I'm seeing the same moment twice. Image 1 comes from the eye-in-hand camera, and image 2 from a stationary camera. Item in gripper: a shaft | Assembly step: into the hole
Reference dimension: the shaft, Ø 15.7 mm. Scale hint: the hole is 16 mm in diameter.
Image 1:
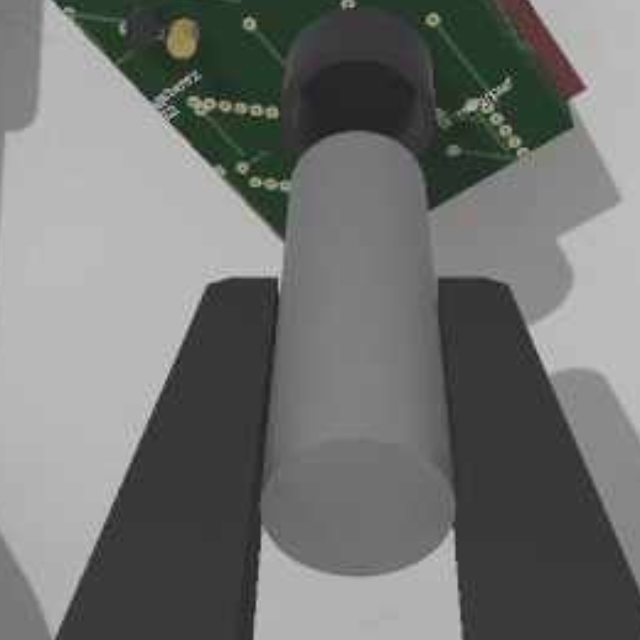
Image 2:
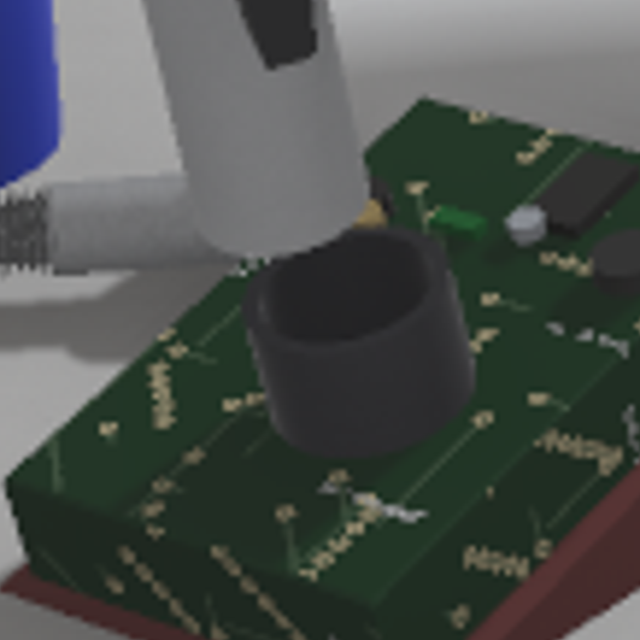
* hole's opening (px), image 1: [357, 117]
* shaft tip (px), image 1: [357, 190]
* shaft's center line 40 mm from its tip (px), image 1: [357, 437]
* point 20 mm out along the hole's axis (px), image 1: [353, 211]
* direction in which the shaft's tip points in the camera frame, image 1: [0.00, -0.51, 0.86]
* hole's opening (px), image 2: [345, 288]
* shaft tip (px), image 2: [282, 203]
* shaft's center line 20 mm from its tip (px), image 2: [238, 15]
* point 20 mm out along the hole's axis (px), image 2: [295, 103]
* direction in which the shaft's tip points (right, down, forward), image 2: [0.20, 0.88, 0.43]
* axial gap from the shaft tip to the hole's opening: 0.0108 m
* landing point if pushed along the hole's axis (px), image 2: [309, 302]
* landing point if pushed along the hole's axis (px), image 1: [359, 141]
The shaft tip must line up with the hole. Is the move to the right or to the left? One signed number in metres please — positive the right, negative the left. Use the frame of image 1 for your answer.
-0.0003
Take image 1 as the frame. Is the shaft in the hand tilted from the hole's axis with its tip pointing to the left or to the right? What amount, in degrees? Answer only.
left, 1.1 deg
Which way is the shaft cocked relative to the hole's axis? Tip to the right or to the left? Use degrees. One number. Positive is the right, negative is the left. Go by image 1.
-1.1
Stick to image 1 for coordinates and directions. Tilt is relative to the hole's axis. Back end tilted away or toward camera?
toward
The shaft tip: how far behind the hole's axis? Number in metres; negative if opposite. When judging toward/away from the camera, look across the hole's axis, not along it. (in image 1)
+0.0034
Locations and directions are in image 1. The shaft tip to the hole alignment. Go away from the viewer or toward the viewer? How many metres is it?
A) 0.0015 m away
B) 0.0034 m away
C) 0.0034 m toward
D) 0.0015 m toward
C
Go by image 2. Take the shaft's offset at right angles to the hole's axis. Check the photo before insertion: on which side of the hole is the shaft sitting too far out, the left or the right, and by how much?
The left, 3.4 mm
